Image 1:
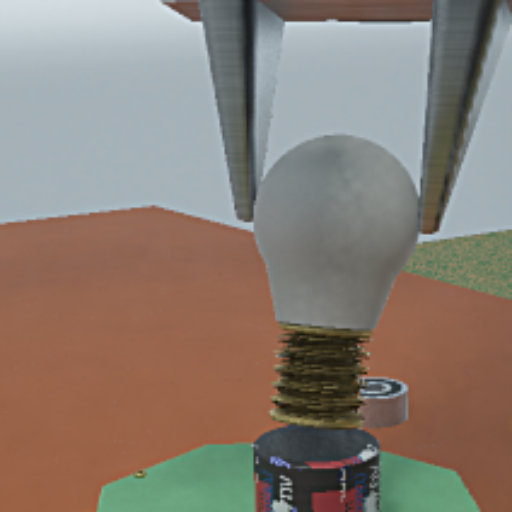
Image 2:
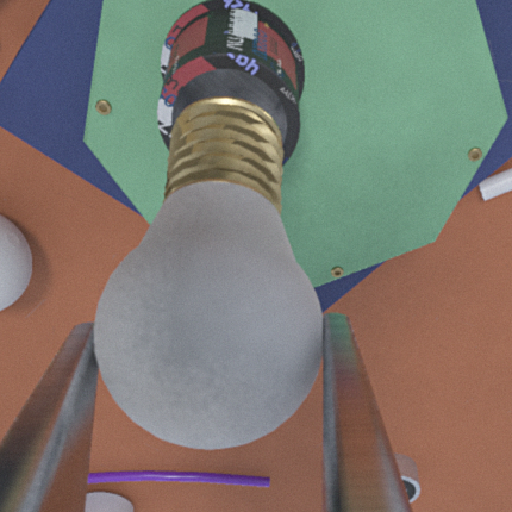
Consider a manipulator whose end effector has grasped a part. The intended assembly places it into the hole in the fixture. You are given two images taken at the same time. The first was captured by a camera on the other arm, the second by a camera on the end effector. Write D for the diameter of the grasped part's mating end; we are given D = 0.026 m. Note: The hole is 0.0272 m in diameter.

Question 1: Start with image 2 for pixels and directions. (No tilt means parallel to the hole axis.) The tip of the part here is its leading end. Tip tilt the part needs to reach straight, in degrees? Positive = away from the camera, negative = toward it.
+14°
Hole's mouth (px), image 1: (315, 443)
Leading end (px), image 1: (315, 422)
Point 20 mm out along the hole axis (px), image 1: (314, 372)
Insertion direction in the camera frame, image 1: [0.06, 0.96, 0.27]
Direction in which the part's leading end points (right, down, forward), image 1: [-0.09, 0.99, 0.07]
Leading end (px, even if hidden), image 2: (228, 138)
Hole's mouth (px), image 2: (229, 125)
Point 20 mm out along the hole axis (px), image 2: (226, 170)
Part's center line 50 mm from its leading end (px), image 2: (213, 319)
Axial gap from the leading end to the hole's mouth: 6.1 mm
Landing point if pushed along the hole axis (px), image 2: (229, 125)
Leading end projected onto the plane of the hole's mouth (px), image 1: (316, 443)
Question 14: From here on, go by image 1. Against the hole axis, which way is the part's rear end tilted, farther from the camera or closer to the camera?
Farther
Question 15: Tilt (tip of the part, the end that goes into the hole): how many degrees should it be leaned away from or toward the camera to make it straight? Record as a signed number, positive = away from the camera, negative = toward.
12°
